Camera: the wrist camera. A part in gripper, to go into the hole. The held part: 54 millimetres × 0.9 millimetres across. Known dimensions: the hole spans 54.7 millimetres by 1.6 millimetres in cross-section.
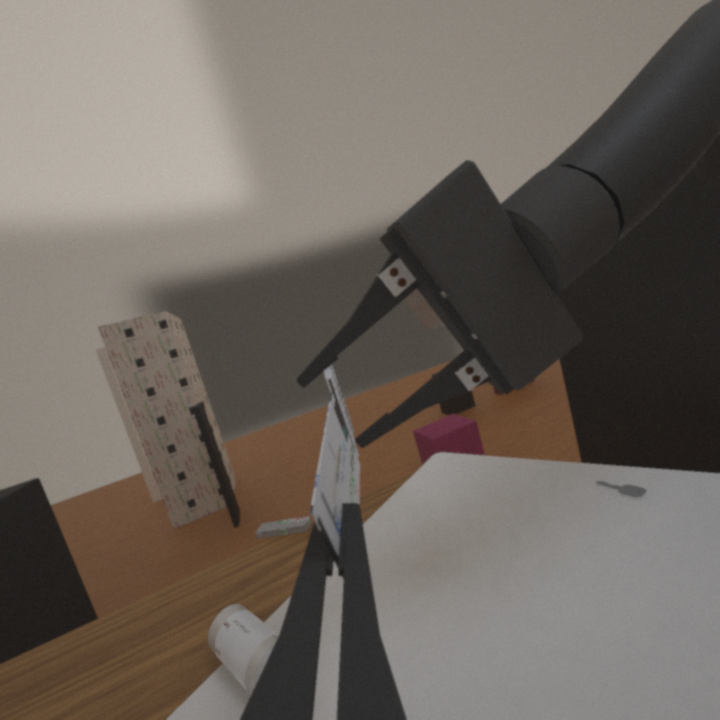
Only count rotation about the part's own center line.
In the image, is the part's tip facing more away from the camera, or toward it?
away
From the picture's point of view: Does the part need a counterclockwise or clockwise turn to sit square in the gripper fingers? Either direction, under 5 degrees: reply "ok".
clockwise
